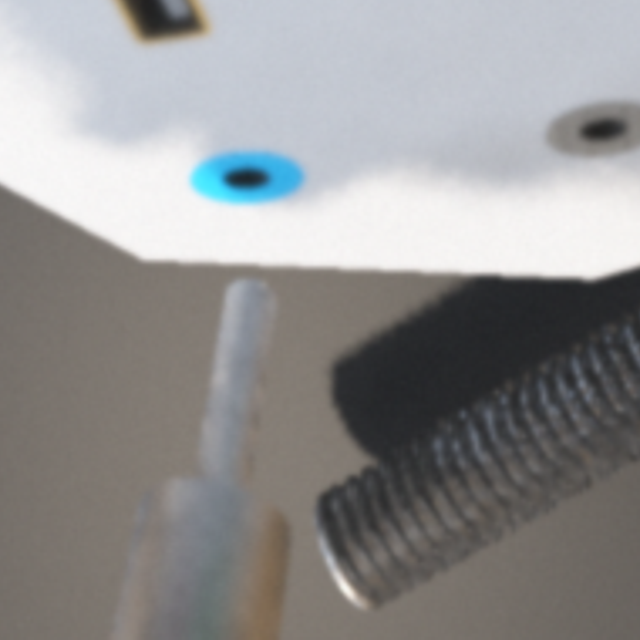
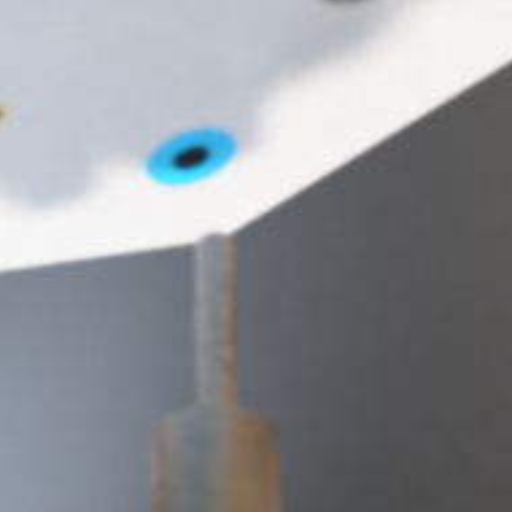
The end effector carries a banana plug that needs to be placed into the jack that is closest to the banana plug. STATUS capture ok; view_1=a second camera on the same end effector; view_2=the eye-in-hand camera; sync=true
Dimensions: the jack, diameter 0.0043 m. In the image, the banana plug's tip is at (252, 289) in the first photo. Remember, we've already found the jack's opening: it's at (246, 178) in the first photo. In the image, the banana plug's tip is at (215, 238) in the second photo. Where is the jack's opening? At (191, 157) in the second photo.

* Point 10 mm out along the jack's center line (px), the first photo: (252, 297)
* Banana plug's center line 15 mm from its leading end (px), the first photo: (222, 477)
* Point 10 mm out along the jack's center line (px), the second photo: (216, 244)
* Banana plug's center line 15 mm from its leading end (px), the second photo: (215, 396)
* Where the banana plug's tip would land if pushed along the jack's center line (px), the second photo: (192, 158)
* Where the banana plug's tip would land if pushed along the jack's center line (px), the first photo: (246, 179)
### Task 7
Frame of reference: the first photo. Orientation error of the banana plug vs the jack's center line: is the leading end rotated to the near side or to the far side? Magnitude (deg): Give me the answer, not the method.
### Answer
11° to the far side
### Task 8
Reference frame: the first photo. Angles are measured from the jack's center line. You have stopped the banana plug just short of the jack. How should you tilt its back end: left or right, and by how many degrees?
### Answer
Right, 11°
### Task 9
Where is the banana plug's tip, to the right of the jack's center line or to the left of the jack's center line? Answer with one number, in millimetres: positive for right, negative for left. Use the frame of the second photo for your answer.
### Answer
0.1
